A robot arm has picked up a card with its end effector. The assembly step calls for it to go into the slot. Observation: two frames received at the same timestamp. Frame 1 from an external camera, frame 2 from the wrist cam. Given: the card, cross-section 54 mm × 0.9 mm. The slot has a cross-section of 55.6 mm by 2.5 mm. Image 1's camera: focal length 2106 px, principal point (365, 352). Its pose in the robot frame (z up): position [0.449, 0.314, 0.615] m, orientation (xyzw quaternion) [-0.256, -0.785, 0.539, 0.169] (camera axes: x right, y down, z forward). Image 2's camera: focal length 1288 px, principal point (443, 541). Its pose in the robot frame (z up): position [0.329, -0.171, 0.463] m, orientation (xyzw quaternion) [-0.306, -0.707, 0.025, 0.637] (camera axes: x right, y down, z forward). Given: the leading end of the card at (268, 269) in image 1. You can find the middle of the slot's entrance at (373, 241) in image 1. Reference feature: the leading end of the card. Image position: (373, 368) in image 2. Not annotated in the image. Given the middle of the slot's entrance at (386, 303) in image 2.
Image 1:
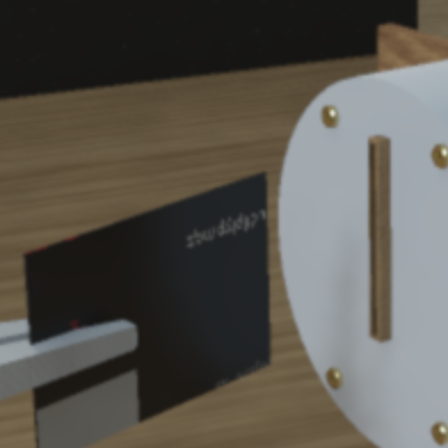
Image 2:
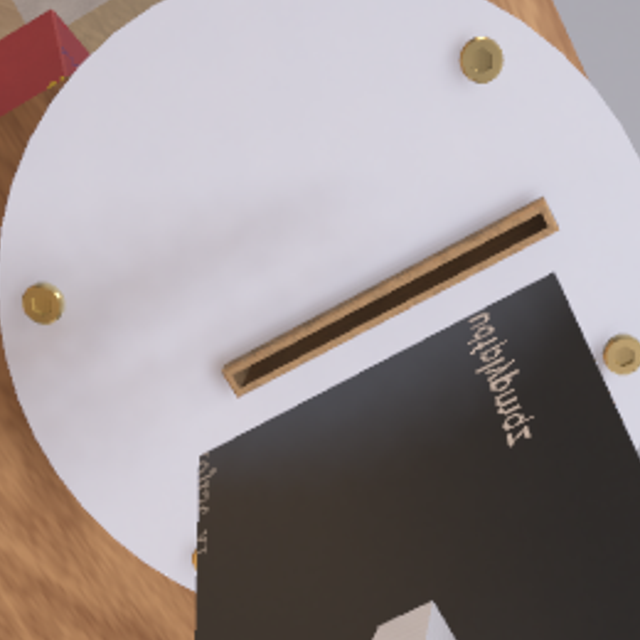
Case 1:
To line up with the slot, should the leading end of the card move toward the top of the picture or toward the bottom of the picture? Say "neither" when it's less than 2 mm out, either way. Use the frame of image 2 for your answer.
neither

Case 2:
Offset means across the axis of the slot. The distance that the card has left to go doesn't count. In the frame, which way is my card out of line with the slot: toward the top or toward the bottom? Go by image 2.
bottom

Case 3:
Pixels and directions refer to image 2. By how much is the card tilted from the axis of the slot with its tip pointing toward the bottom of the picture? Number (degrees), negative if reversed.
-14

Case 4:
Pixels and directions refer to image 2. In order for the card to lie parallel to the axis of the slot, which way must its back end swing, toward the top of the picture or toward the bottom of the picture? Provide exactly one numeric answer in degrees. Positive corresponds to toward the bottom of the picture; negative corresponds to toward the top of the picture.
-14

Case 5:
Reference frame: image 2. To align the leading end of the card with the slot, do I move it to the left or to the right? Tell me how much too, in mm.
0.4 mm right

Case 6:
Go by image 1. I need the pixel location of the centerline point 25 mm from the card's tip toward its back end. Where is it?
(205, 294)

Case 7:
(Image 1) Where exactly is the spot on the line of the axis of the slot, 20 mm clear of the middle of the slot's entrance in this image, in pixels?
(313, 255)

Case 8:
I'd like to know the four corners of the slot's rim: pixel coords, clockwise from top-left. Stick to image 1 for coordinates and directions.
(369, 142), (374, 144), (376, 337), (371, 334)

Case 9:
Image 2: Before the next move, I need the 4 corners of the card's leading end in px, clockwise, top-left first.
(207, 450), (544, 275), (547, 281), (211, 455)

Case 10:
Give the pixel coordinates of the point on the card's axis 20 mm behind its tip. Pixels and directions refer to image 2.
(388, 450)

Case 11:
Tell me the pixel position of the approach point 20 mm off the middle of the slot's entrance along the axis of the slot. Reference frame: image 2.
(381, 335)

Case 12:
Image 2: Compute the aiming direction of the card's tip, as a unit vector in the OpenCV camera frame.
[-0.14, -0.61, 0.78]

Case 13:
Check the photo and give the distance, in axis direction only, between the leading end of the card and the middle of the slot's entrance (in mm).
34.8

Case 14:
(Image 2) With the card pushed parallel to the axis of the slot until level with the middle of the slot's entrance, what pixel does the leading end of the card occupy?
(384, 306)

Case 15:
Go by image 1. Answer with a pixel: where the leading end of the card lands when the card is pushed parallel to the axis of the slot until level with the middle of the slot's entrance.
(374, 244)

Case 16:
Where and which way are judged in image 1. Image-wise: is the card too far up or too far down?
Too far down
